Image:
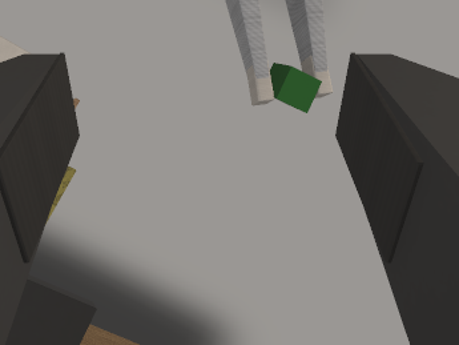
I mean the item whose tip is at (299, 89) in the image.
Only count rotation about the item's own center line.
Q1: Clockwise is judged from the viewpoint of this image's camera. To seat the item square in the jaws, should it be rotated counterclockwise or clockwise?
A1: counterclockwise
